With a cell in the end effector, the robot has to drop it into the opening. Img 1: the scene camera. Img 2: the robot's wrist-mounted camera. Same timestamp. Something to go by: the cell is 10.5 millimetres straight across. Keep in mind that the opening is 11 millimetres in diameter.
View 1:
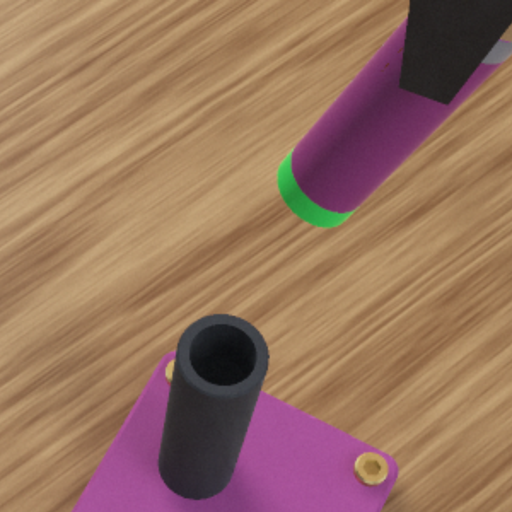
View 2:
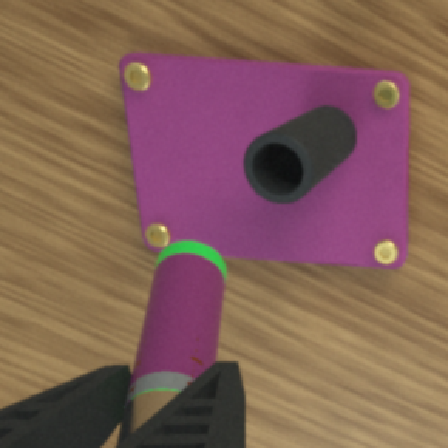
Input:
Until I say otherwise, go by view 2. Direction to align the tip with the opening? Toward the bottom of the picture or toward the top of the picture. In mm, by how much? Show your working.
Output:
Tip at (192, 267), opening at (277, 169)
Gap along the axis ≈ 50.9 mm
Pushed straight in, it lands at (280, 197)
Its miss has a component of 28.4 px toward the bottom of the picture
Scale that way ≈ 4.74 px/mm
Offset = 28.4 / 4.74 = 6.0 mm
Answer: Up, 6.0 mm
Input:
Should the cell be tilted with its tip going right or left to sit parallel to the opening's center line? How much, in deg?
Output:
Right, 12°
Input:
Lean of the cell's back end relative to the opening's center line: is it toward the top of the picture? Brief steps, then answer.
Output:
Tip at (192, 267)
30 mm back along its center line: (170, 396)
If it were straight, that would be at (102, 338)
The difference has a component of 66.3 px toward the bottom of the picture
At about 7.17 px/mm, that's 66.3 / 7.17 = 9.2 mm
Its back end leans asin(9.2 / 30) = 18° that way, so its tip points toward the top of the picture
Answer: No
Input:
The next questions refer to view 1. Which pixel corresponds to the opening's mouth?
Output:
(223, 354)
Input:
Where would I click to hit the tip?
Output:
(312, 192)
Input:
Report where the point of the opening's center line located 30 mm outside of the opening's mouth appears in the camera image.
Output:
(246, 259)
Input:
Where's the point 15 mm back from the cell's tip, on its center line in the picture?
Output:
(383, 116)
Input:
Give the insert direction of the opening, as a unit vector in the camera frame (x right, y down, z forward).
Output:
[-0.04, 0.32, 0.95]
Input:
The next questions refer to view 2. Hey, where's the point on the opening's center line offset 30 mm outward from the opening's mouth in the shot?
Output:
(231, 200)
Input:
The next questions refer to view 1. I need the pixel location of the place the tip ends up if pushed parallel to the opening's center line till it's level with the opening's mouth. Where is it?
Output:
(256, 370)
